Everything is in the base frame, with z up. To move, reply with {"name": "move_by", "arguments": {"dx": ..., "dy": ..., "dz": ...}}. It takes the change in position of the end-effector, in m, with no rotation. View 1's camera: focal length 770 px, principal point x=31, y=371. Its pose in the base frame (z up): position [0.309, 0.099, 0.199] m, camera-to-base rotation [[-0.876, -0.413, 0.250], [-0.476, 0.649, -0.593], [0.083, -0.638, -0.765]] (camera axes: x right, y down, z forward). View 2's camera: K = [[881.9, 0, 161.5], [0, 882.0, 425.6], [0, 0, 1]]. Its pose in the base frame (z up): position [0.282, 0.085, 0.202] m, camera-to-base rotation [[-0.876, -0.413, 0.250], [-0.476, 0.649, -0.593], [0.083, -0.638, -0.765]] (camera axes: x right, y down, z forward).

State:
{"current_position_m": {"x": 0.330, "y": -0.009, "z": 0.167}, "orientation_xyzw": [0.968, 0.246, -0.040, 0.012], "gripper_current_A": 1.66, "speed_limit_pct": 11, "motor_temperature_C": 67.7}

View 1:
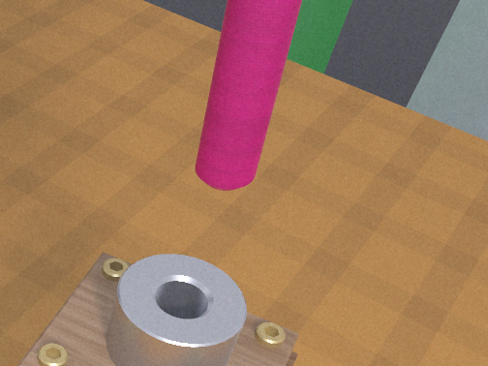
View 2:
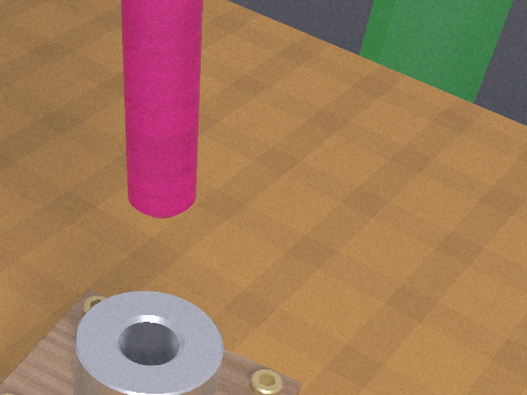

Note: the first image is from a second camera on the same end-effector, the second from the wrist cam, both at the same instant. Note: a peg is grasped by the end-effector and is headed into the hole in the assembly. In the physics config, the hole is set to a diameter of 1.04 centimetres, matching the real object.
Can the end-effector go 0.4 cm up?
{"name": "move_by", "arguments": {"dx": 0.000, "dy": 0.000, "dz": 0.004}}

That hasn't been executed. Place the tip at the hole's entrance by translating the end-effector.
{"name": "move_by", "arguments": {"dx": 0.001, "dy": -0.002, "dz": -0.029}}
